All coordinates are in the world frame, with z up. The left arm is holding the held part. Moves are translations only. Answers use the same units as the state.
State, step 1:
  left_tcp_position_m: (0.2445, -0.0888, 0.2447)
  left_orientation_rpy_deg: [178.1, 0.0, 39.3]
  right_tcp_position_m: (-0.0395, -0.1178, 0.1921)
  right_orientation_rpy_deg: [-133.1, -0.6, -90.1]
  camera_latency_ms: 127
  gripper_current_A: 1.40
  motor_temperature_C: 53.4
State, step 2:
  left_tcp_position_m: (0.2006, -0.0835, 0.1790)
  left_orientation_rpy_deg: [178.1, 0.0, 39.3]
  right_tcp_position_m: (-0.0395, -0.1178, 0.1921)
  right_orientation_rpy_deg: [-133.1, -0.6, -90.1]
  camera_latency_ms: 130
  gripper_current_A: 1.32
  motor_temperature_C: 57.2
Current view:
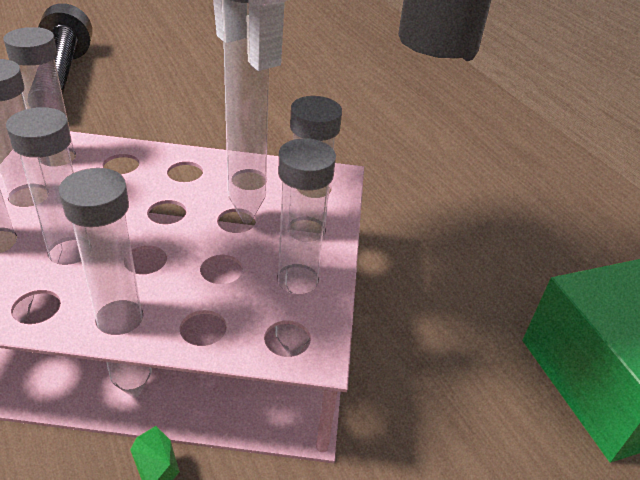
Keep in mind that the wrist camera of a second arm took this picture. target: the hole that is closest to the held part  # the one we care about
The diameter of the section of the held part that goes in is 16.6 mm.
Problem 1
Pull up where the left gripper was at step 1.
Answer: (0.2445, -0.0888, 0.2447)
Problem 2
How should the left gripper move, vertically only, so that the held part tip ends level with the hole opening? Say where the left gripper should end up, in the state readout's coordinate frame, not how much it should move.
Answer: (0.2006, -0.0835, 0.1780)
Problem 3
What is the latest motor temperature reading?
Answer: 57.2 C
